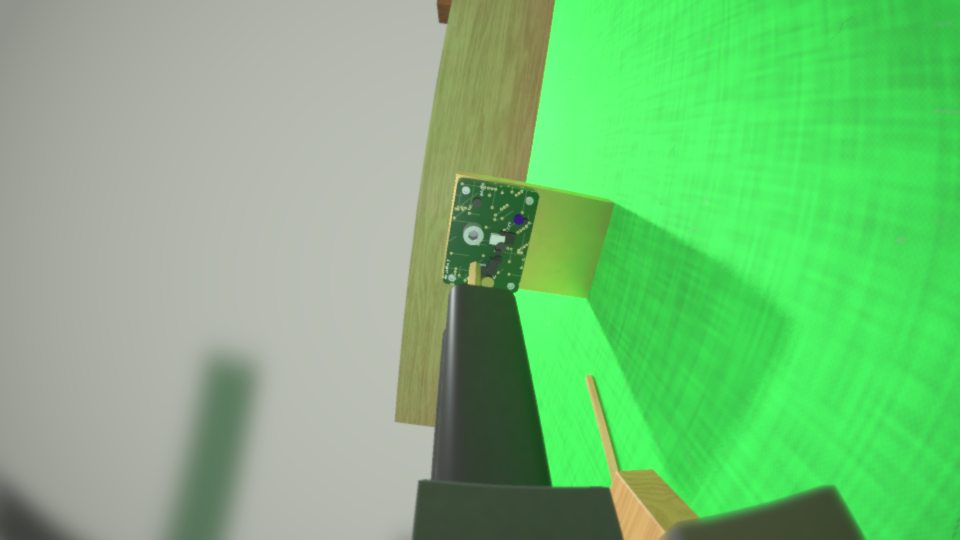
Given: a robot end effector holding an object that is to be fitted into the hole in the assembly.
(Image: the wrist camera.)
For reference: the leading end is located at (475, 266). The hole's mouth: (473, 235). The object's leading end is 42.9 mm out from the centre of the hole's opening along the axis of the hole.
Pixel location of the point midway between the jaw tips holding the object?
(478, 318)

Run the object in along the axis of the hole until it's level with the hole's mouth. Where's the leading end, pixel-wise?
(473, 237)

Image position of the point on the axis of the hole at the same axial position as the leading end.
(475, 264)

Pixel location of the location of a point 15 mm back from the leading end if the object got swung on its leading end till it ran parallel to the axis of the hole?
(475, 280)

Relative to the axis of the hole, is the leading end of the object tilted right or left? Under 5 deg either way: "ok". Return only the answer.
ok

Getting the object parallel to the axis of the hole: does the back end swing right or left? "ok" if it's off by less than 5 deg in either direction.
ok
